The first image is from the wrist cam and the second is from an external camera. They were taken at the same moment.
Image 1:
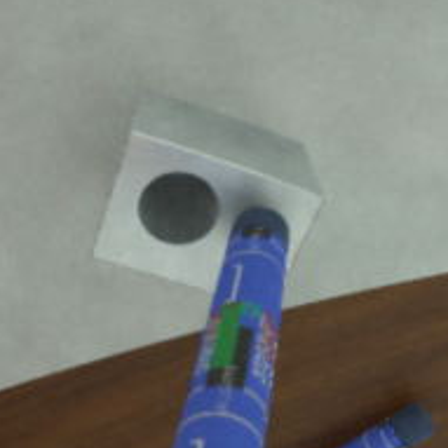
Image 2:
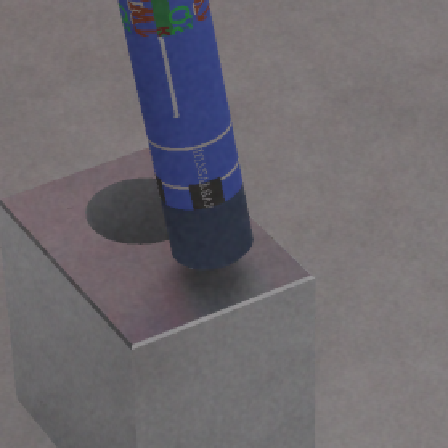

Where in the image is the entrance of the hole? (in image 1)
(178,209)
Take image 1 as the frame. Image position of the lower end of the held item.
(261,230)
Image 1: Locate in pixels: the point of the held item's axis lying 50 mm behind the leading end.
(237,353)
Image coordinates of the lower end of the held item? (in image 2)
(213,249)
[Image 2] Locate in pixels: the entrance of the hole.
(141,210)
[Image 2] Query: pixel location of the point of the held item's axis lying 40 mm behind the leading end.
(169,32)
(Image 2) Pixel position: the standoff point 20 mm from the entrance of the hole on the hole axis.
(136,110)
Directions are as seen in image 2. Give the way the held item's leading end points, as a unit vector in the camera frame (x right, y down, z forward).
[0.15, 0.81, 0.57]
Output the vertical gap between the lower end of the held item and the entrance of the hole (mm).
3.0 mm
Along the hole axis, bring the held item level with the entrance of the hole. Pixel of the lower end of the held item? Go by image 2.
(214,264)
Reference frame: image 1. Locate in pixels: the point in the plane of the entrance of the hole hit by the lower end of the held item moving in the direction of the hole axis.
(260,225)
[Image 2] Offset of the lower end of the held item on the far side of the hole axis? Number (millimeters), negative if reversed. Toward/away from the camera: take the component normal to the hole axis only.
-15.8
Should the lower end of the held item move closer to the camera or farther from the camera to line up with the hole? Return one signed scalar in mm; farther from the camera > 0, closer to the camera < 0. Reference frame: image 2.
15.8
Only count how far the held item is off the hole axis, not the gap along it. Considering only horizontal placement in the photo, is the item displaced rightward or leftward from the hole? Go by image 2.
It's displaced rightward.
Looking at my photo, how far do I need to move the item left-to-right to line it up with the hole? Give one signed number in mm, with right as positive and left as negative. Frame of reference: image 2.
-11.5 mm
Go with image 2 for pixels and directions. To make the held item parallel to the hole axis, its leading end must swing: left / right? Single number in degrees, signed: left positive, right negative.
8
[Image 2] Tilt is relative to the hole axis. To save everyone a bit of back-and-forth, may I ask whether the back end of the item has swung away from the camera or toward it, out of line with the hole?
Away
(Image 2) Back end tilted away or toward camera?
away
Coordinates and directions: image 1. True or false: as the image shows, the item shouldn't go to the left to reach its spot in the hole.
False
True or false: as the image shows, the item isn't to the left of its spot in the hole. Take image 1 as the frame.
True
